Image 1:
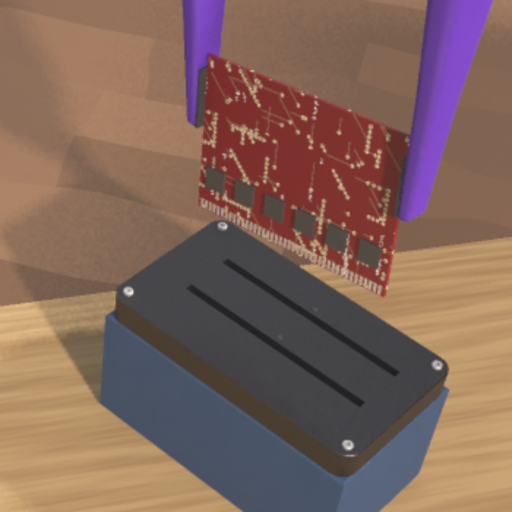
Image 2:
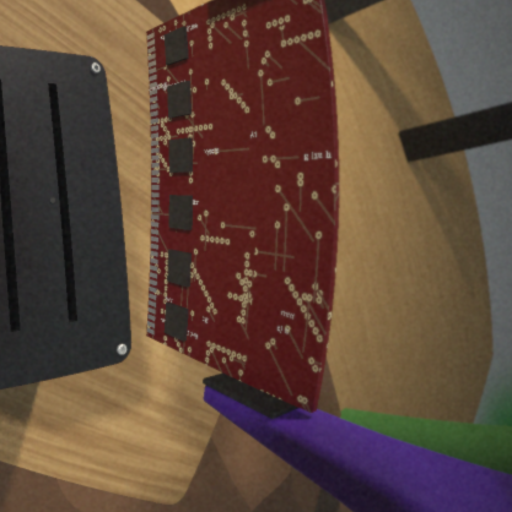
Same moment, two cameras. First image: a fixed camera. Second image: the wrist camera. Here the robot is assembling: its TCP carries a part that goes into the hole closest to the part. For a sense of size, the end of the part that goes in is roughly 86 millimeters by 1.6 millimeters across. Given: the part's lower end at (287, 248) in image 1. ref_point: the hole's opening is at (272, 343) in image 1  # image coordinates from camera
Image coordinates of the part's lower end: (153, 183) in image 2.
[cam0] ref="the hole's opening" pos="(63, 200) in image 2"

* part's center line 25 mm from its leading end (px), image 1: (295, 187)
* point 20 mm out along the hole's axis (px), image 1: (280, 306)
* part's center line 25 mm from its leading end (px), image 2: (212, 183)
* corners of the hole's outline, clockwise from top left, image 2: (48, 83), (56, 84), (77, 320), (68, 322)
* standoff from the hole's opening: 49 mm
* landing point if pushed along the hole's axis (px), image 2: (65, 203)
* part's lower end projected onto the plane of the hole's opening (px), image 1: (268, 342)
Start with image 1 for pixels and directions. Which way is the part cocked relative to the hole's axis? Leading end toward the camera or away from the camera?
toward
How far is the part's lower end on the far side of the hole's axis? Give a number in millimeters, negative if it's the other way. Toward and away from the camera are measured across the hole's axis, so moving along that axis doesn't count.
0
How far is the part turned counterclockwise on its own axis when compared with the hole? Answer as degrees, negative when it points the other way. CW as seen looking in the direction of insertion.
-1
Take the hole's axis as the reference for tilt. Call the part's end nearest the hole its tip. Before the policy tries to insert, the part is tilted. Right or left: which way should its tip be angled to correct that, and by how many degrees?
Left, 4 degrees
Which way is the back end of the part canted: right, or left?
It's canted left.
